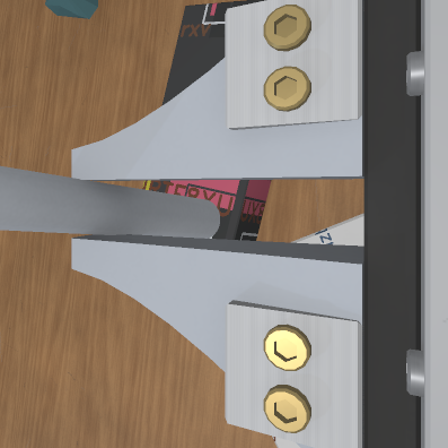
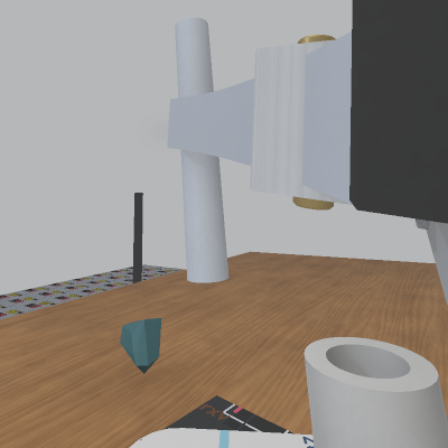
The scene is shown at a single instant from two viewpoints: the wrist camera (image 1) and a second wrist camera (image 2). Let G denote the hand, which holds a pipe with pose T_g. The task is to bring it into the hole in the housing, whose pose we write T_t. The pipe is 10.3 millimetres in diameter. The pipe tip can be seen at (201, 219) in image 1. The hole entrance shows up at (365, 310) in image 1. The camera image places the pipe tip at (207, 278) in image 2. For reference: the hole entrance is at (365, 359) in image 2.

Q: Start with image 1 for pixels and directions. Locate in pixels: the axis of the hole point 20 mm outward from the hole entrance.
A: (336, 318)
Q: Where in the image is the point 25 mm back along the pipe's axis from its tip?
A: (141, 213)
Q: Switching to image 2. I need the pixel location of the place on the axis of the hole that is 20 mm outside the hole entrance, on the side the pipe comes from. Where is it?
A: (343, 213)
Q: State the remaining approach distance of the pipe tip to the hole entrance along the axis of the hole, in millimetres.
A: 5 mm
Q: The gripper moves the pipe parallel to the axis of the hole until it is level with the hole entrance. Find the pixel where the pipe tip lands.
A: (208, 299)
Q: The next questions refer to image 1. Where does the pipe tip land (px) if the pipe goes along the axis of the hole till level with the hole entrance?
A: (210, 220)
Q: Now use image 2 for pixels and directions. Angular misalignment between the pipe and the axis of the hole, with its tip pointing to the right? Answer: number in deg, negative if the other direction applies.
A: 1.8
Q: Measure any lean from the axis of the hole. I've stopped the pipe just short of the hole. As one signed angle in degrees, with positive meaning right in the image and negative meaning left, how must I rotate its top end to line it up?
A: 1.8°
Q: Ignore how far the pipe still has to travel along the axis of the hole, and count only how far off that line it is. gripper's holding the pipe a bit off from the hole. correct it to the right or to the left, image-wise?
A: to the right
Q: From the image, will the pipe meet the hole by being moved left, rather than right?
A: No
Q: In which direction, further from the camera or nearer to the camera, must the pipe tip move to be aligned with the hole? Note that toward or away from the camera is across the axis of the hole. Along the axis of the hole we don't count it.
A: Nearer
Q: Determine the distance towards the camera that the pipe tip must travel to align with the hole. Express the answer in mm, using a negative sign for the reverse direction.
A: 29
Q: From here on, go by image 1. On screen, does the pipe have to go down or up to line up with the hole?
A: Down
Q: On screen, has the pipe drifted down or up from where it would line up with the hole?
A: Up
